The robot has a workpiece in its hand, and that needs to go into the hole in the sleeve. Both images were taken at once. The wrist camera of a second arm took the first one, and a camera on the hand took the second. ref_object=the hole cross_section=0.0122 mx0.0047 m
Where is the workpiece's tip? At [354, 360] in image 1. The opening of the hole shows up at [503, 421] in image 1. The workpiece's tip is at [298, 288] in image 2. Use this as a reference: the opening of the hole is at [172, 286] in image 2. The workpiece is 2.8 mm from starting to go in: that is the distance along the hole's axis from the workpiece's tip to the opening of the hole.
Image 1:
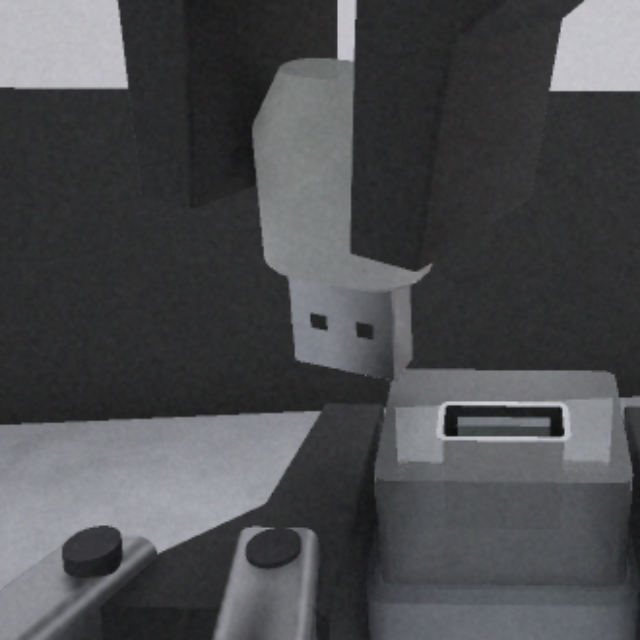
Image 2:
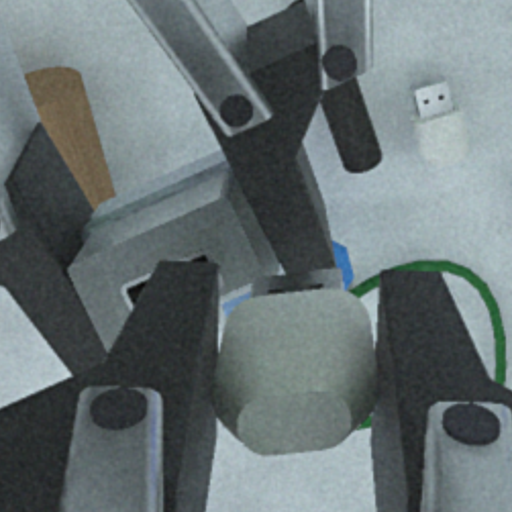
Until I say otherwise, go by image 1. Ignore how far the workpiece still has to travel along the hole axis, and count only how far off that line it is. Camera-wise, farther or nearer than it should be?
Farther
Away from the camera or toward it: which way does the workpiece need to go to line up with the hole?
toward
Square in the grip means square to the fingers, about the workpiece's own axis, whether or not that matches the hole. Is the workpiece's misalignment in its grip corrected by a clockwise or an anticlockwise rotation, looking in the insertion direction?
Clockwise
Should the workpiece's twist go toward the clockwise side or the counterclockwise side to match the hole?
counterclockwise
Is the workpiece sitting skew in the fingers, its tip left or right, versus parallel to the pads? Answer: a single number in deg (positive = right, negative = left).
0
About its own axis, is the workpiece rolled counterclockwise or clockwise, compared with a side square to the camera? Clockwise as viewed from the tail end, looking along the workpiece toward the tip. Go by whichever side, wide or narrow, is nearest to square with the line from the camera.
Clockwise
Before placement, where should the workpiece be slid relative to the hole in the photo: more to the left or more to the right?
It should be slid more to the right.
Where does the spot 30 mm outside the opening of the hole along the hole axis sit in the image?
[505, 151]
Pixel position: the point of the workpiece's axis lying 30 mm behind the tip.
[338, 98]
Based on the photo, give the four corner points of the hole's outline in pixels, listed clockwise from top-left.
[445, 405], [561, 406], [564, 437], [442, 436]
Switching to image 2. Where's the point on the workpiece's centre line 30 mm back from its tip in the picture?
[294, 408]
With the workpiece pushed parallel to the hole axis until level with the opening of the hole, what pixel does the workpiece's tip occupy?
[298, 279]
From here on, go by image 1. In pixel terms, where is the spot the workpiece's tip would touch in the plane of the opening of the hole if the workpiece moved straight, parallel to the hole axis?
[355, 381]
